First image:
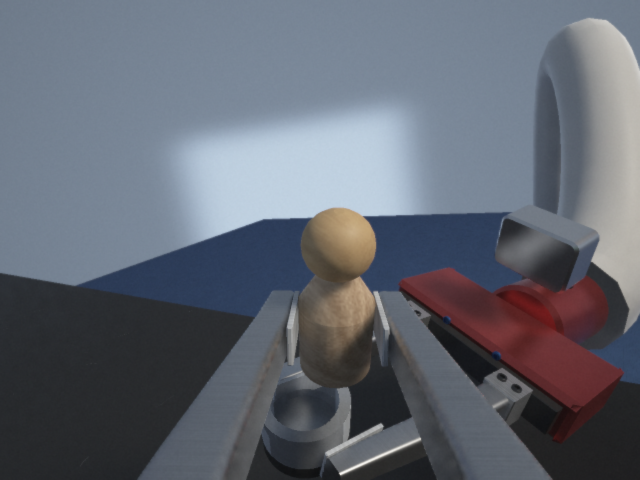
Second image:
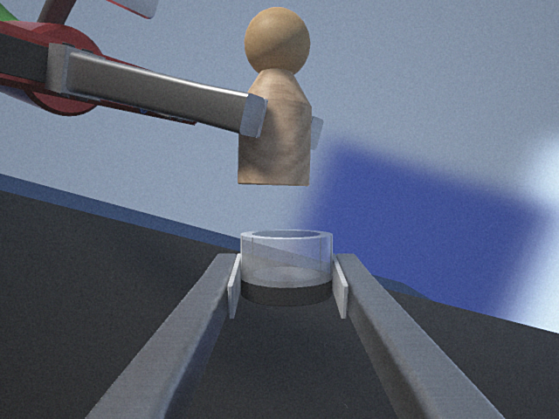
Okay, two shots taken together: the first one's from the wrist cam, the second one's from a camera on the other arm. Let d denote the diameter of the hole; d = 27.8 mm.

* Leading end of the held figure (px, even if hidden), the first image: (335, 360)
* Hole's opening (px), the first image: (304, 398)
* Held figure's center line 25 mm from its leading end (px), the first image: (336, 308)
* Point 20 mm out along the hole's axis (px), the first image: (303, 364)
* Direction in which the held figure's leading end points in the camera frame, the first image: [0.00, 0.87, 0.49]
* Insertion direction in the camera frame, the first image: [0.01, 0.85, 0.52]
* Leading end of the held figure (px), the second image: (273, 185)
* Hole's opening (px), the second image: (286, 233)
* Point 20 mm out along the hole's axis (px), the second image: (286, 184)
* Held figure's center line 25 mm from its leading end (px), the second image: (275, 116)
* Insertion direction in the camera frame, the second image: [0.00, 1.00, 0.04]
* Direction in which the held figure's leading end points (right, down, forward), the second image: [-0.03, 1.00, 0.07]
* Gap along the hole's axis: 19.2 mm
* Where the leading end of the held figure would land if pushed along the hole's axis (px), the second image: (273, 236)
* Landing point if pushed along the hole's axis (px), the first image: (334, 394)
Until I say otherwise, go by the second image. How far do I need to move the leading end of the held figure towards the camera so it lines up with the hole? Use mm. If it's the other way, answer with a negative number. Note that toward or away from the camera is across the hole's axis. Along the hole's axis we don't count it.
-11.1
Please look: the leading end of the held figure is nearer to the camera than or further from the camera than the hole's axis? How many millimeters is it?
11.1 mm nearer
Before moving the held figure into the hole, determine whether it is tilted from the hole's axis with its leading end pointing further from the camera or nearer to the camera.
Further
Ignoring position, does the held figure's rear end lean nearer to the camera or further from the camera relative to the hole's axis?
Nearer
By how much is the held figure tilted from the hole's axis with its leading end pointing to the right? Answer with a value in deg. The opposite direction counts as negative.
-2
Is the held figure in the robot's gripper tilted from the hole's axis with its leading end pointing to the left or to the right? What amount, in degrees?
2 degrees left
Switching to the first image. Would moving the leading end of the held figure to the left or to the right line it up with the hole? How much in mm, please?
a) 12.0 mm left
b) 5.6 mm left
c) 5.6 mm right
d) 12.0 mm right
a
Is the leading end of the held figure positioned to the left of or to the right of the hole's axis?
Right
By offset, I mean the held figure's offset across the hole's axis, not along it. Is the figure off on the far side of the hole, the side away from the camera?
Yes
